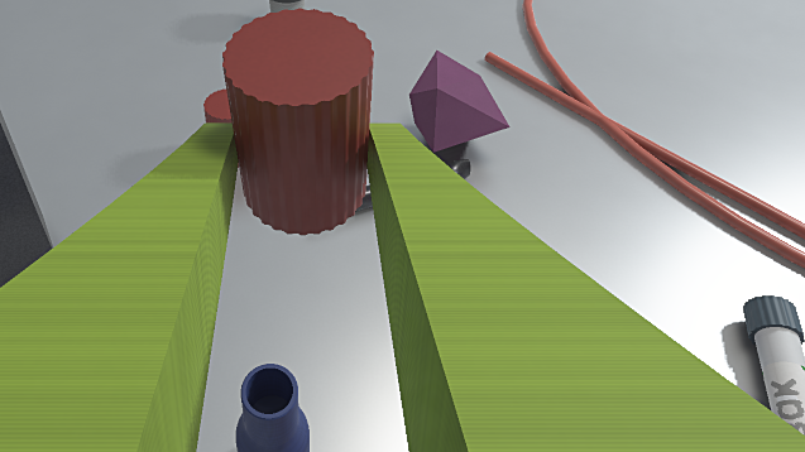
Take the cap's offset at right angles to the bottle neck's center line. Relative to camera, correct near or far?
Far
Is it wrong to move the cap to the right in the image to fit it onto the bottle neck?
Yes
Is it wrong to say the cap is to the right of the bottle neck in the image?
No
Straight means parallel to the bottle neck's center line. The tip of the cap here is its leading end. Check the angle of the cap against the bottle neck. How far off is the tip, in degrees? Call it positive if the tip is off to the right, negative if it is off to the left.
+2°
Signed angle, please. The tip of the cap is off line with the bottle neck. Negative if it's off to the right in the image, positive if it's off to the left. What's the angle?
-2°
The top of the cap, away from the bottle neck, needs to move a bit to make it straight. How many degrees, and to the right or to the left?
2° to the right
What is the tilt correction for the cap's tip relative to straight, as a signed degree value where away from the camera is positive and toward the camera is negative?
-5°
